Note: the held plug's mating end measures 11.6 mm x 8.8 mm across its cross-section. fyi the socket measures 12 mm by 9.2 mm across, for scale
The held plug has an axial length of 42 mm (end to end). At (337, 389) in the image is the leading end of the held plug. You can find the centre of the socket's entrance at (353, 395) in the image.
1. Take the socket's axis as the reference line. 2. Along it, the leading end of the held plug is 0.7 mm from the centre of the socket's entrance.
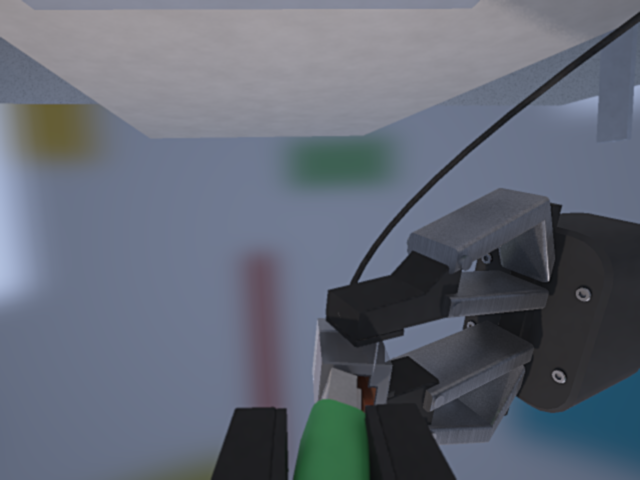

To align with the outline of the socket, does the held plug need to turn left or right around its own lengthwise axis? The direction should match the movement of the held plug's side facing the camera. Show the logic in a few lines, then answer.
Across its tip, its midline runs from (321, 384) to (353, 395)
Matched to the socket, that would run from (320, 387) to (354, 392)
So it's rolled about 12° right
Answer: left
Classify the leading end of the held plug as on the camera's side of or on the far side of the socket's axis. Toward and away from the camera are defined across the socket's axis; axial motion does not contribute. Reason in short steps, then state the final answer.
Tip at (337, 389), socket at (353, 395)
Gap along the axis ≈ 0.7 mm
Pushed straight in, it lands at (337, 388)
Its miss has a component of 9.8 px towards the camera
Scale that way ≈ 3.26 px/mm
Offset = 9.8 / 3.26 = 3.0 mm
Answer: camera's side
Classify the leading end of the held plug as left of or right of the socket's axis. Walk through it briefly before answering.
Tip at (337, 389), socket at (353, 395)
Gap along the axis ≈ 0.7 mm
Pushed straight in, it lands at (337, 388)
Its miss has a component of 14.7 px left
Scale that way ≈ 3.85 px/mm
Offset = 14.7 / 3.85 = 3.8 mm
Answer: left
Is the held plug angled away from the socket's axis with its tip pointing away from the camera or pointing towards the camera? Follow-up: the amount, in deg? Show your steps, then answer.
If it were straight, the held plug would be seen about 38° from end-on
It's seen about 35° from end-on
Its back end leans 38 - 35 = 3° towards the camera, so its tip points away from the camera
Answer: away, 3°
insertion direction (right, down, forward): [-0.03, -0.27, 0.96]
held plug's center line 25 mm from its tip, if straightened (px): (349, 475)
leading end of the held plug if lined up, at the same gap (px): (353, 397)
